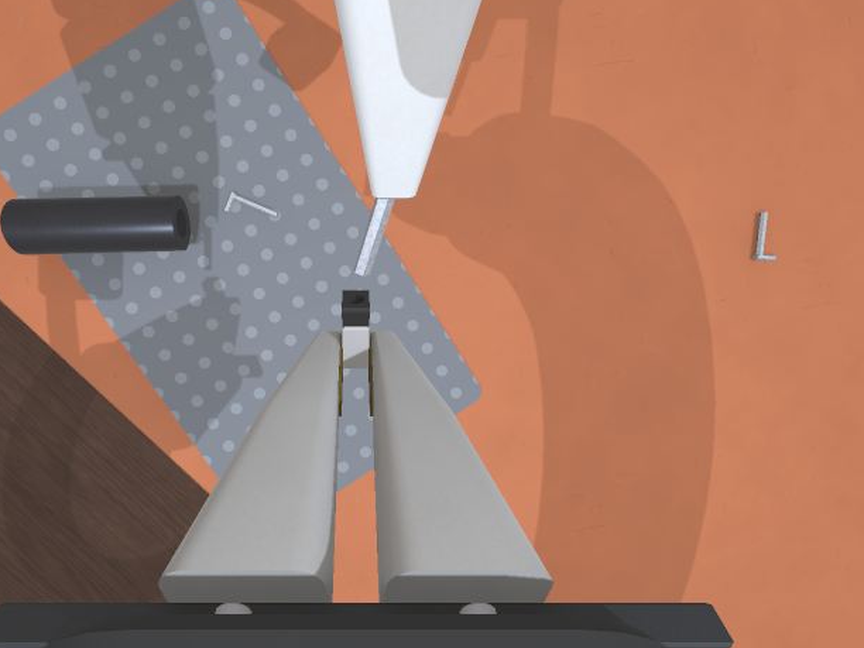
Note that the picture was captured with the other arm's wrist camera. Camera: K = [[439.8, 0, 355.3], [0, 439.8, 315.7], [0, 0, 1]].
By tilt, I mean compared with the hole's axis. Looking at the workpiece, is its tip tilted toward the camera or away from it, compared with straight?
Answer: toward
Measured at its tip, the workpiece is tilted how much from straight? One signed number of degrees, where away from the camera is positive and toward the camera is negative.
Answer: -5°
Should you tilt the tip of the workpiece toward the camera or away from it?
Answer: away
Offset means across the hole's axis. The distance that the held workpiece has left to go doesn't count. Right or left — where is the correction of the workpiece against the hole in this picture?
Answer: Left
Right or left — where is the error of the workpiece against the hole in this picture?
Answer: Right
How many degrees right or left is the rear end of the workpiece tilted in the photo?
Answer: 16° right.
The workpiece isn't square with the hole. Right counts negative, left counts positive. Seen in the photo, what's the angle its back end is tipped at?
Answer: -16°
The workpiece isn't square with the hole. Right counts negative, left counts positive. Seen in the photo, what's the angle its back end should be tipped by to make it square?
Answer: 16°
